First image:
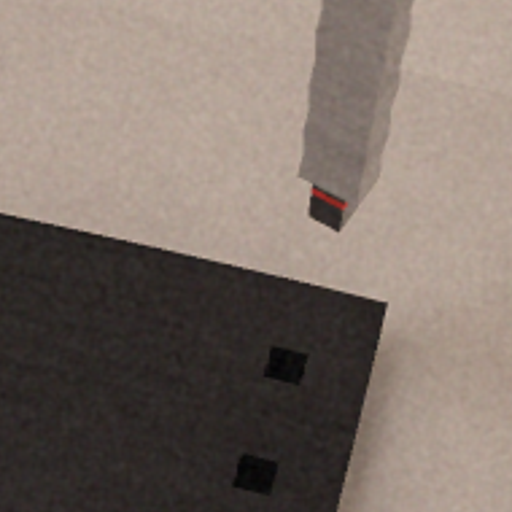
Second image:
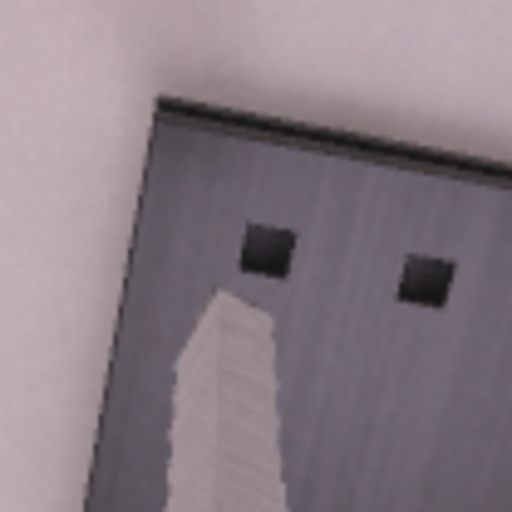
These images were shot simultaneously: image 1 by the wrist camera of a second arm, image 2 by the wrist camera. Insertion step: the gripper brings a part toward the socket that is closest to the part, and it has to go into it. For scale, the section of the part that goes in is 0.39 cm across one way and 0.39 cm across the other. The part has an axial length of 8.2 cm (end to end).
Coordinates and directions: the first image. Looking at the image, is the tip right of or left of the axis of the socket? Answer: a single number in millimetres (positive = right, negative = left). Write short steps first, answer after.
Tip at [332, 213], socket at [286, 364]
Gap along the axis ≈ 26.9 mm
Pushed straight in, it lands at [310, 339]
Its miss has a component of 20.4 px right
Scale that way ≈ 8.04 px/mm
Offset = 20.4 / 8.04 = 2.5 mm
Final answer: 2.5
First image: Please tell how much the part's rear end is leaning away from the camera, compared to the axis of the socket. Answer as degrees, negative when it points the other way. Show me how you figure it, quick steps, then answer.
If it were straight, the part would be seen about 37° from end-on
It's seen about 37° from end-on
Its rear end leans 37 - 37 = 0°
Final answer: 0
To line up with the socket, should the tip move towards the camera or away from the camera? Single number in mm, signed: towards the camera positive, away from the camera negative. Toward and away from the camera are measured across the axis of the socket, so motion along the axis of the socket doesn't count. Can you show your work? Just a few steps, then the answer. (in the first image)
The first image: tip at [332, 213], socket at [286, 364]
The second image: tip at [224, 314], socket at [267, 251]
Let g be the gap along the axis, d the offset away from the first image's camera, and s the offset to the right in the first image
s ≈ 2.5 mm
In the first image it looks 17.1 mm out along the axis: 0.5 g + 0.87 d - 0.01 s = 17.1
In the second image it looks -3.8 mm across the axis (right is positive): -0.99 d + 0.16 s = -3.8
Solving: g = 26.9 mm, d = 4.2 mm
Final answer: 4.2
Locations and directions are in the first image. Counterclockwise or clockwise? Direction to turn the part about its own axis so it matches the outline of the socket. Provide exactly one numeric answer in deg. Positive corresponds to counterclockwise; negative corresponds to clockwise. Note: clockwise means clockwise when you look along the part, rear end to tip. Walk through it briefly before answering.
Across its tip, its midline runs from [316, 204] to [348, 221]
Matched to the socket, that would run from [314, 208] to [350, 217]
So it's rolled about 18° clockwise
Final answer: 18
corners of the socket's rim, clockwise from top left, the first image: [272, 345], [307, 353], [299, 384], [264, 375]
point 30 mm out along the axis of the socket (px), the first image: [306, 223]
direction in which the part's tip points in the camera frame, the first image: [-0.03, 0.40, 0.92]
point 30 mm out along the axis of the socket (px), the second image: [273, 361]
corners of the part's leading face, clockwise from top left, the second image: [215, 282], [257, 305], [234, 345], [192, 323]
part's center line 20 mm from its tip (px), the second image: [223, 403]
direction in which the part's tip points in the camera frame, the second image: [0.01, -0.48, 0.88]
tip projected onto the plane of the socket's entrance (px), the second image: [225, 221]
